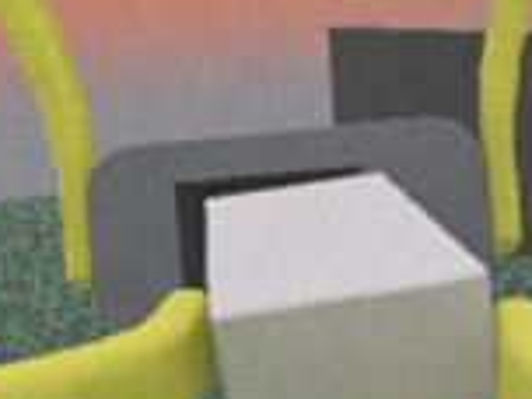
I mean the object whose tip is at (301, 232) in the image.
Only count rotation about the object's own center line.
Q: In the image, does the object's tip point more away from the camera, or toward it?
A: away
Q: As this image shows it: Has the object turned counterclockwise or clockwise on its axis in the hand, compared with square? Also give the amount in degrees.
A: counterclockwise, 9°
